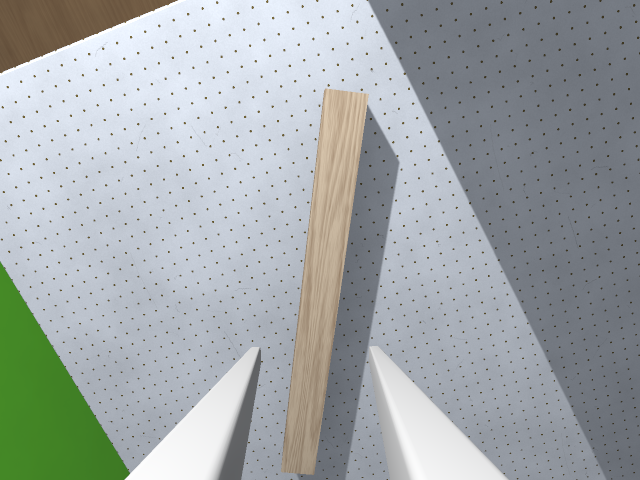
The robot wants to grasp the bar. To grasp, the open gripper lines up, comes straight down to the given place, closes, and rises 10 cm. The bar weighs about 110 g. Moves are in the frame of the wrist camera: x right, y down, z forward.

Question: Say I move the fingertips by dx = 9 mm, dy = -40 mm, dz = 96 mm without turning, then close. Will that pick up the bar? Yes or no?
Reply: Yes

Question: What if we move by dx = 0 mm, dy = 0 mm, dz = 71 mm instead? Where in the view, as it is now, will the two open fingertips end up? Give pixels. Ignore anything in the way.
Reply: [278, 320] and [354, 319]

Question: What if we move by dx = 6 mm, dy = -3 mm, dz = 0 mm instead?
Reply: [276, 347] and [384, 346]
